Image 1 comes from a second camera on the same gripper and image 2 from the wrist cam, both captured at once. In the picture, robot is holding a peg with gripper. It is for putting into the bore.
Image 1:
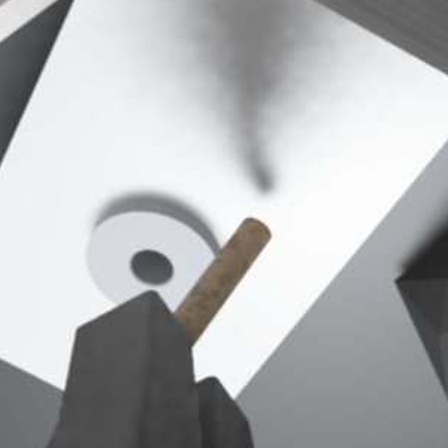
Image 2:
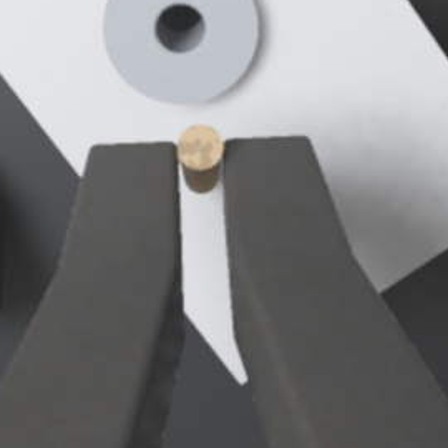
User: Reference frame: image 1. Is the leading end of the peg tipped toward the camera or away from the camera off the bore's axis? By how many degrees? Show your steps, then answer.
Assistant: Leading end at (257, 229)
10 mm back along its center line: (221, 278)
If it were straight, that would be at (244, 274)
The difference has a component of 15.6 px away from the camera
At about 5.65 px/mm, that's 15.6 / 5.65 = 2.8 mm
Its rear end leans asin(2.8 / 10) = 16° that way, so its leading end points toward the camera
So: 16 degrees toward
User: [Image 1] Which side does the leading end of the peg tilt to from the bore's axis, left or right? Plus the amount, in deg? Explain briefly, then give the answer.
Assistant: Leading end at (257, 229)
10 mm back along its center line: (221, 278)
If it were straight, that would be at (244, 274)
The difference has a component of 20.0 px left
At about 7.45 px/mm, that's 20.0 / 7.45 = 2.7 mm
Its rear end leans asin(2.7 / 10) = 16° that way, so its leading end points right
So: 16 degrees right
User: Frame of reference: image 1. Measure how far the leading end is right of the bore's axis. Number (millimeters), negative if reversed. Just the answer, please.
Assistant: 12.8
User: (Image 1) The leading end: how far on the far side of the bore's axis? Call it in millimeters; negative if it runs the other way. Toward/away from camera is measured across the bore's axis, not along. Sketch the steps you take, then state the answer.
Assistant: Leading end at (257, 229), bore at (151, 268)
Gap along the axis ≈ 2.6 mm
Pushed straight in, it lands at (260, 218)
Its miss has a component of 81.9 px toward the camera
Scale that way ≈ 5.25 px/mm
Offset = 81.9 / 5.25 = 15.6 mm
So: -15.6
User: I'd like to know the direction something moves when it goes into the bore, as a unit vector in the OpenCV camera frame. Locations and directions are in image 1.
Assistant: [0.24, -0.62, 0.75]
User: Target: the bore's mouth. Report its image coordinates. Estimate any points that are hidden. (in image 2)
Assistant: (180, 29)
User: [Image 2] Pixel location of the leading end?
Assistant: (201, 176)
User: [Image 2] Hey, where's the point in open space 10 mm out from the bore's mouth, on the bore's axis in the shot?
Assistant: (180, 43)
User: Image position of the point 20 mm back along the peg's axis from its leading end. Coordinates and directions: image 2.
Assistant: (200, 162)
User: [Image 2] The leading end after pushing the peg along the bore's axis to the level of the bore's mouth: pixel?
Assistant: (201, 170)
